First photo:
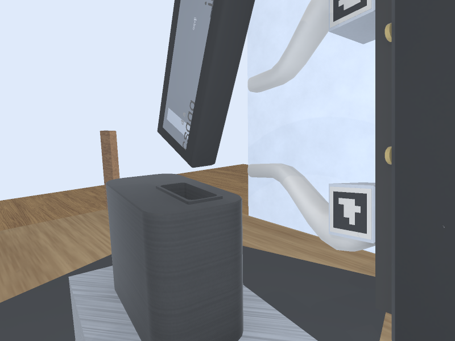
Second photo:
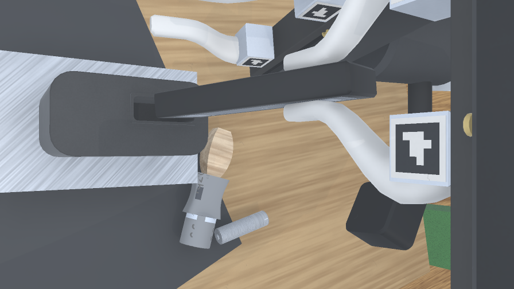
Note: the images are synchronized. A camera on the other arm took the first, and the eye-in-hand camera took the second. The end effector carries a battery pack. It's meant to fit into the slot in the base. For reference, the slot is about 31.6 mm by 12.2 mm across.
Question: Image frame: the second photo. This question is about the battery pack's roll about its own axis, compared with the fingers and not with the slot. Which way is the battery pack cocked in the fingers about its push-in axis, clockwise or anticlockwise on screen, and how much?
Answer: anticlockwise, 3.8°
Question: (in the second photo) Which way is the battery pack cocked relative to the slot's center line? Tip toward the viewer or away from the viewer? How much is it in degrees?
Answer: toward, 23.8°
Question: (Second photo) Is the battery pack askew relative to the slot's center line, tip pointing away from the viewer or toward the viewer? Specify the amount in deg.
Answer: toward, 23.8°
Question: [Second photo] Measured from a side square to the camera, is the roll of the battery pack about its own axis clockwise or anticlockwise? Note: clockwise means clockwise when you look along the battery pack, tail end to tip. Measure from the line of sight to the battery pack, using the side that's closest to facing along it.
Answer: clockwise
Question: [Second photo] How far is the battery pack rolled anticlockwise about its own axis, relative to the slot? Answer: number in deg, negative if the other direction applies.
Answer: 5.2
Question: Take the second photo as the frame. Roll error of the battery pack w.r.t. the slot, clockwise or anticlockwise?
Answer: anticlockwise
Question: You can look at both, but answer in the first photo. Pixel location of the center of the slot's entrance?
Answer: (186,190)
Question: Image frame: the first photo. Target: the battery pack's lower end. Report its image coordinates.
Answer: (184,148)
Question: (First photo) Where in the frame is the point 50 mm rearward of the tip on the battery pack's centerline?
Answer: (209,12)
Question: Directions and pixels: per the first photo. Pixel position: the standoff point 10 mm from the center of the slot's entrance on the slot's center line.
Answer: (185,166)
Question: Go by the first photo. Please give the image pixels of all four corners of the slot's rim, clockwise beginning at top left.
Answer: (158,185), (184,182), (219,195), (190,200)
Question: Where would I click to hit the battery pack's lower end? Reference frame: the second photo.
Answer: (177,106)
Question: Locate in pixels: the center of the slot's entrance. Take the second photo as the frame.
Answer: (165,109)
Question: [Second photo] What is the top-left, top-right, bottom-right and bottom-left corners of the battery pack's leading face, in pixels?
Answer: (154,95), (197,97), (198,115), (155,116)
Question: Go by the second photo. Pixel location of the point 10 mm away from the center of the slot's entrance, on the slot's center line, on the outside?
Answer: (172,107)
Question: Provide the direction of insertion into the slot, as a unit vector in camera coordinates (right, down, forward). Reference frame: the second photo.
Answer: [-0.54, 0.03, 0.84]
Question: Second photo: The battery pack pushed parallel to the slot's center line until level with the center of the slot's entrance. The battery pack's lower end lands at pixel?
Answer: (165,110)
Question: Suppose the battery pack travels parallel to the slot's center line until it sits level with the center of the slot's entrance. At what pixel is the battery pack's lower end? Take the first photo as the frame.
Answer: (186,190)
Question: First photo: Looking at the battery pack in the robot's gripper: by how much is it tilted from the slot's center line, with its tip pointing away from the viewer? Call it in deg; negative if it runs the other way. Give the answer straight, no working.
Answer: 22.1
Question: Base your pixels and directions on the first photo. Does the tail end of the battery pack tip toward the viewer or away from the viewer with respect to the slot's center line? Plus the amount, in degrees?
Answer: toward, 22.1°
